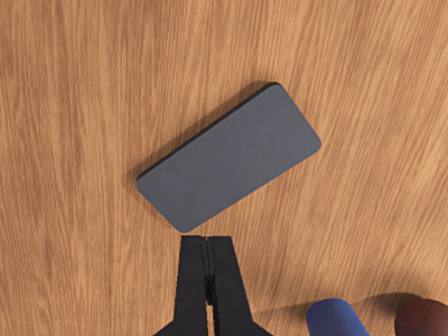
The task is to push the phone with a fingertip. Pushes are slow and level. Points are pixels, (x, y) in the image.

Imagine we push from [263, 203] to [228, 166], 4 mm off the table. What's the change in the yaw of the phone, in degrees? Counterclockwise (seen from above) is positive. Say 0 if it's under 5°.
0
